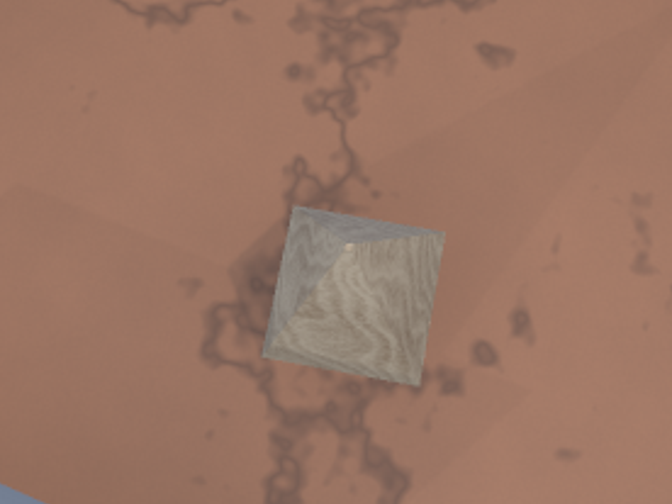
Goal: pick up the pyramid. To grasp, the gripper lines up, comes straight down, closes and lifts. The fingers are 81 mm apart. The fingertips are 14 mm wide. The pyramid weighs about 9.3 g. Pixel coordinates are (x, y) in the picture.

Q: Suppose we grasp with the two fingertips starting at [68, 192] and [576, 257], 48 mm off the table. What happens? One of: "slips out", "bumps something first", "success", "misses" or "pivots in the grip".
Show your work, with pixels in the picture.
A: Way in: clear.
Between the pads: nothing. They close 6 mm short of it.
Answer: misses
